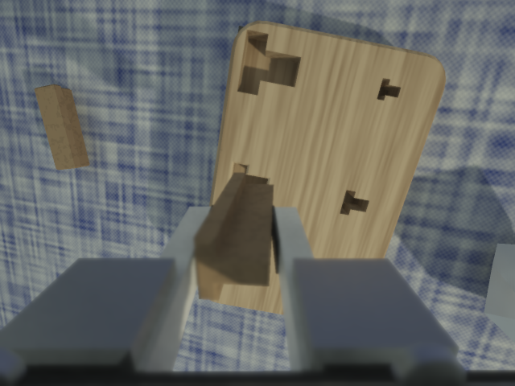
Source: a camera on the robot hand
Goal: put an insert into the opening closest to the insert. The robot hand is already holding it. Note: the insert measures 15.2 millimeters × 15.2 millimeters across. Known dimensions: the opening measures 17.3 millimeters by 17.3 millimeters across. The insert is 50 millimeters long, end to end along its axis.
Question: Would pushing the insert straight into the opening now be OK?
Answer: Not yet. Tilt the insert's back end 3° to the right and 4° toward the top of the picture, pivoting on its tip. Roll it 10° clockwise, as seen from its back end. Shift the insert 3.6 mm to the left and 2.6 mm toward the bottom of the picture. Then slide it straight in.

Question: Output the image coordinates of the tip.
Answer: [254, 191]

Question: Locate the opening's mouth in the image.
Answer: [248, 184]

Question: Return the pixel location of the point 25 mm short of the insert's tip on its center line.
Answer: [246, 219]

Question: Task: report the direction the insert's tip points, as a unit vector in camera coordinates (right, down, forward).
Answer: [0.07, -0.32, 0.94]

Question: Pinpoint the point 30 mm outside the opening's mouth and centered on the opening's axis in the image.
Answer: [243, 204]

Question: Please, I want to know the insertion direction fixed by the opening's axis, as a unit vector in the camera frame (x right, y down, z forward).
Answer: [0.03, -0.26, 0.97]

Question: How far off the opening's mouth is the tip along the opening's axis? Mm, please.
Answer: Can't tell exactly from nearly end-on: probably 12 to 25 mm. A look from the side would settle it.

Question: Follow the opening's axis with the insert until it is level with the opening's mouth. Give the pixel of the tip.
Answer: [256, 178]
